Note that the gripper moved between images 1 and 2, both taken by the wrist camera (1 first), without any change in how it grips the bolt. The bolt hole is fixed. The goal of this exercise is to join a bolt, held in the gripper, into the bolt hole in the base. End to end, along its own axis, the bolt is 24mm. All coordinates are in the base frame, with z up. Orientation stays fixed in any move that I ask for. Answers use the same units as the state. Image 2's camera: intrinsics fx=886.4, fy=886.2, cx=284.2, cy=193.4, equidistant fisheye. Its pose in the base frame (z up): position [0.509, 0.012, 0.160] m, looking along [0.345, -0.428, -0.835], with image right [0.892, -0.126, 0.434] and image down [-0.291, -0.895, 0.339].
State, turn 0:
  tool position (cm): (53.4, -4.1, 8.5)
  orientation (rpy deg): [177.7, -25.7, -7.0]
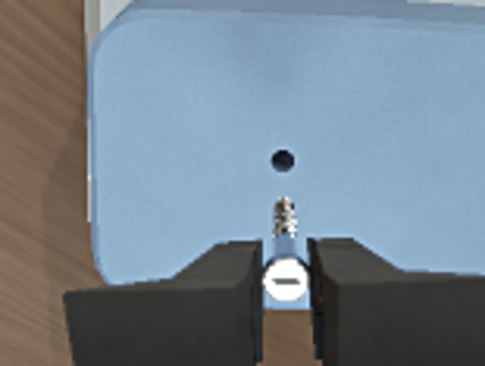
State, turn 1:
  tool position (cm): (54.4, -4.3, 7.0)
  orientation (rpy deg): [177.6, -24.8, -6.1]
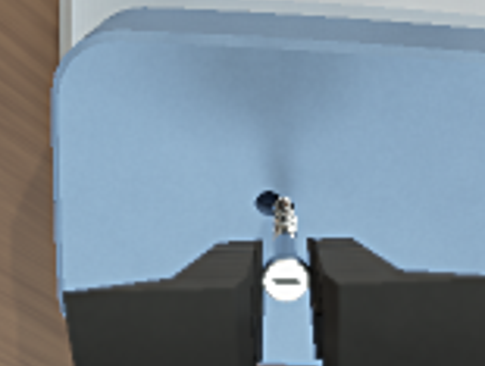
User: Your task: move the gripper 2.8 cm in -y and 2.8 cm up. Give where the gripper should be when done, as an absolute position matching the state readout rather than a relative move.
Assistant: (54.4, -7.1, 9.8)
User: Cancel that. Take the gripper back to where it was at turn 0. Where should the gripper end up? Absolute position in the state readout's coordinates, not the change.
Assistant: (53.4, -4.1, 8.5)
